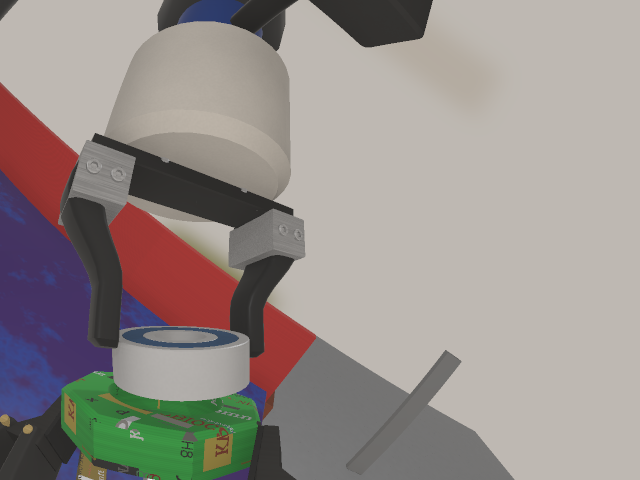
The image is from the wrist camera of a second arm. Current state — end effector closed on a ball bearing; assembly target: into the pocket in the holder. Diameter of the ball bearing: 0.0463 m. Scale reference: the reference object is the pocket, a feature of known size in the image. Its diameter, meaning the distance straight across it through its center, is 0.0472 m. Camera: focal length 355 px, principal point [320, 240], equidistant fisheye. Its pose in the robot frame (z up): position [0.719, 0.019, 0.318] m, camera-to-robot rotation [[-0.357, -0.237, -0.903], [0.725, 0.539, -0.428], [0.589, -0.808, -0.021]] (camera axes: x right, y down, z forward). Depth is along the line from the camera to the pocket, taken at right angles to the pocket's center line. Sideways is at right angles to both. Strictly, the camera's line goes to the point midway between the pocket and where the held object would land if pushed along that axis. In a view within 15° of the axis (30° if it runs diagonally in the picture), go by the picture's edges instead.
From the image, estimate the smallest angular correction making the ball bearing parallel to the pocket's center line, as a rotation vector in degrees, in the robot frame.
[-3, -6, -4]
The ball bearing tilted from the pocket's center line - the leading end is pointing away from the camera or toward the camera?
Away
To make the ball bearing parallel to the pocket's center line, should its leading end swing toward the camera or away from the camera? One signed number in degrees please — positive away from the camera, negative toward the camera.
-4
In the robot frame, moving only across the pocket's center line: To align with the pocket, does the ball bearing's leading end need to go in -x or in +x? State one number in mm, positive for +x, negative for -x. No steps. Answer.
-13
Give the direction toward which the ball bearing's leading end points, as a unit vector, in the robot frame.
[-0.13, 0.57, -0.81]
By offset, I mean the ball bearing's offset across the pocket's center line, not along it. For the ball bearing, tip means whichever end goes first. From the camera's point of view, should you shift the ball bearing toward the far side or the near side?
The far side
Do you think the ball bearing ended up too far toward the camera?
Yes
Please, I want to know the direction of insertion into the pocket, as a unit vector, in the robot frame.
[0.00, 0.53, -0.85]
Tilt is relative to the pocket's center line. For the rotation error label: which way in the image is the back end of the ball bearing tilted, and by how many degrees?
Left, 7°
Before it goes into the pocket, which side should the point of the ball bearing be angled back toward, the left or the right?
It should be angled back toward the left.
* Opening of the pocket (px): [165, 395]
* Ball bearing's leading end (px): [181, 378]
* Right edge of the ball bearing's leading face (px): [248, 377]
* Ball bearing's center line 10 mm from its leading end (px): [180, 349]
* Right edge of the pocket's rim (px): [223, 402]
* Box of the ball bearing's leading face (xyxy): [113, 361, 249, 401]
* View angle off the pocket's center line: 74 degrees
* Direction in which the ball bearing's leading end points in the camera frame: [-0.02, 0.99, -0.11]
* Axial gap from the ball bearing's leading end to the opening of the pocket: 13 mm
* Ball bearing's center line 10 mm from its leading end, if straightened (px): [184, 349]
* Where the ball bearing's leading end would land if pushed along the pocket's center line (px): [178, 415]
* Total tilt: 8 degrees
